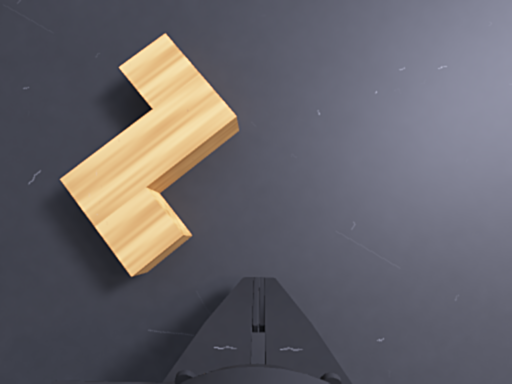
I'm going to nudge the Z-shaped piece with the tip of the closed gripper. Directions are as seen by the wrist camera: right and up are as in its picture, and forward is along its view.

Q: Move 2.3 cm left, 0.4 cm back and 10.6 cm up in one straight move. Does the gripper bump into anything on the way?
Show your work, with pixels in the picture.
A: Path of the gripper's tip: (259, 280) to (206, 39)
Height above the table: 1.1 cm to 3.2 cm
Nothing is in the way.
Answer: No

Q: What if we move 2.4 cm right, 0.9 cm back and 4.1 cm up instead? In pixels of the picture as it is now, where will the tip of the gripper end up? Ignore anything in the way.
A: (315, 188)
